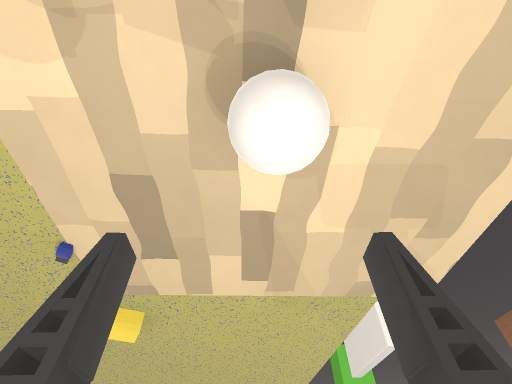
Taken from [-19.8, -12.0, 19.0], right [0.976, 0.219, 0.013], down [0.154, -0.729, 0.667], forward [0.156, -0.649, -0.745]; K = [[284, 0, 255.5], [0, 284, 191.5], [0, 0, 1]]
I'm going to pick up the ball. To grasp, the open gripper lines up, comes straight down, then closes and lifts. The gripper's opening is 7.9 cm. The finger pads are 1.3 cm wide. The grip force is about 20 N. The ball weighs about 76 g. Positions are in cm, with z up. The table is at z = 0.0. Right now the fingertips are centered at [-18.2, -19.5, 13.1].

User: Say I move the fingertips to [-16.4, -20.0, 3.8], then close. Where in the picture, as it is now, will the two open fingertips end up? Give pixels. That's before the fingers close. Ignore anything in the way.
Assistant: [212, 129] and [343, 130]

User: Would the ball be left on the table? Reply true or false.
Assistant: false

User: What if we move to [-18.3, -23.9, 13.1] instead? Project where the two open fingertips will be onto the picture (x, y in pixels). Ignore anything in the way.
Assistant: [136, 307] and [317, 306]

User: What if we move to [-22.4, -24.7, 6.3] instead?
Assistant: [100, 198] and [230, 199]

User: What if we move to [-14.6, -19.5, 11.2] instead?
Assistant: [240, 219] and [434, 219]

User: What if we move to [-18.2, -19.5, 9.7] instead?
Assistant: [156, 181] and [343, 181]

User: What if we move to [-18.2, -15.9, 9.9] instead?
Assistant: [154, 104] and [388, 105]

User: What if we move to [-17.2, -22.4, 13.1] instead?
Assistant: [162, 291] and [356, 290]

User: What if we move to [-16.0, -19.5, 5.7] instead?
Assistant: [217, 139] and [362, 140]

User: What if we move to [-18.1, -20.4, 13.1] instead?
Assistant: [137, 261] and [358, 260]
